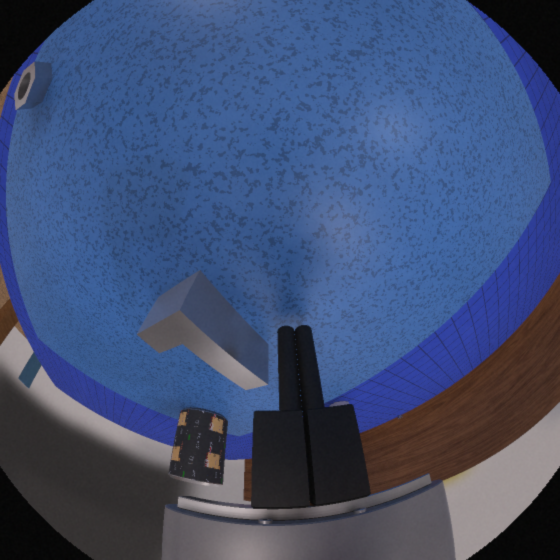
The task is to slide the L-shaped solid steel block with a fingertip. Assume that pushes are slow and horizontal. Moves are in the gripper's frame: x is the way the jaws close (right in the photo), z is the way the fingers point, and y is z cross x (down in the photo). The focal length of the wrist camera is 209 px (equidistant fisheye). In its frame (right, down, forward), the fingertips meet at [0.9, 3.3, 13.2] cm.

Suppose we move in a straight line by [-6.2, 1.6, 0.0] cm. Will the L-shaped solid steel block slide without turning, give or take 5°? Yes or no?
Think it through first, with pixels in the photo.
The push goes from [294, 330] to [206, 345].
In the photo, it goes mostly left.
The center of mass is at [210, 332]. Projected to the push's height, it's at [212, 323].
The push's line passes below the center of mass.
Pushing left, below the center of mass, turns it clockwise.
Answer: No
